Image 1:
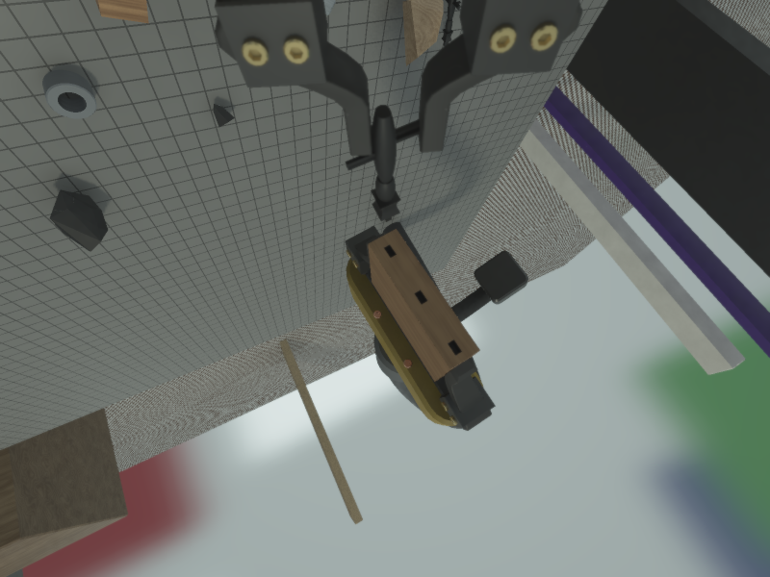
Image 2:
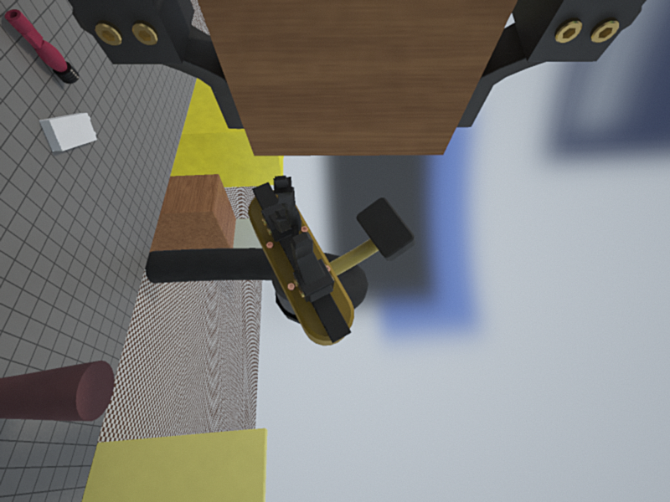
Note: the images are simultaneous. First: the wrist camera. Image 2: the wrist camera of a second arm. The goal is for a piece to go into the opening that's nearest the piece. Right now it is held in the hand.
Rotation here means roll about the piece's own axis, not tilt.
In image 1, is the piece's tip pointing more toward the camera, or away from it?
Away
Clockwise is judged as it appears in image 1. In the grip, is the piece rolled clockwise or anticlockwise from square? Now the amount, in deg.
23° anticlockwise
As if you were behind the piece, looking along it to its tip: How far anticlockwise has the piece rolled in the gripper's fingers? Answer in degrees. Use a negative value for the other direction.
+23
